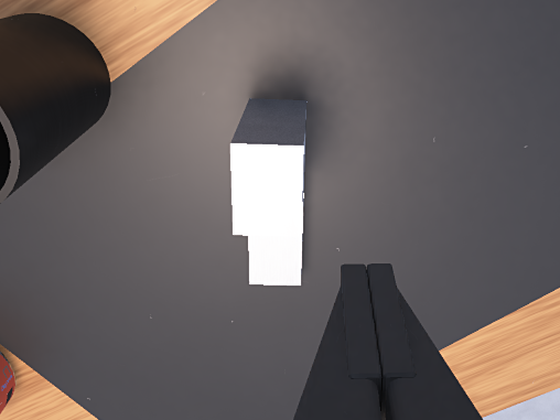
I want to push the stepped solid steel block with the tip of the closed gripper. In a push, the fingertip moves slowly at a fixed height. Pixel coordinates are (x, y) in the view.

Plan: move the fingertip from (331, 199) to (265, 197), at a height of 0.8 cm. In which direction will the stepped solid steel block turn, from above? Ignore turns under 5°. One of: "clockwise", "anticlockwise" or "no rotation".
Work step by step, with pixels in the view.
In the view, it goes mostly left.
The center of mass is at (273, 180). Projected to the push's height, it's at (276, 165).
The push's line passes below the center of mass.
Pushing left, below the center of mass, turns it clockwise.
Answer: clockwise
